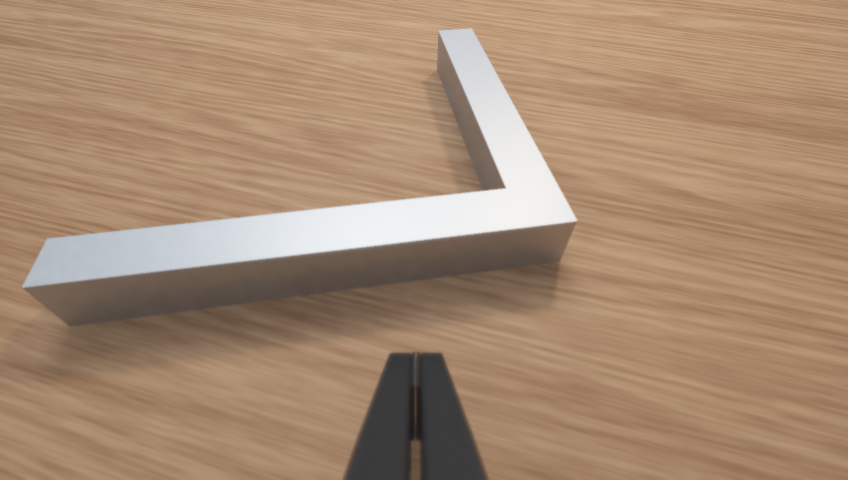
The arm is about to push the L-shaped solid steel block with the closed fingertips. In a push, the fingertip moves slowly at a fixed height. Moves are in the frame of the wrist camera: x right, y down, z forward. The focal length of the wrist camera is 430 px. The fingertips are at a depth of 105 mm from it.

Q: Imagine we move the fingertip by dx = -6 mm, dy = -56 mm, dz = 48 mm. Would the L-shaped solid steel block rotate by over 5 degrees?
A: No.

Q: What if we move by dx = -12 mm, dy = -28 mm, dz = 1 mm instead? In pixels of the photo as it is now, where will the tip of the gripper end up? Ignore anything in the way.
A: (366, 262)
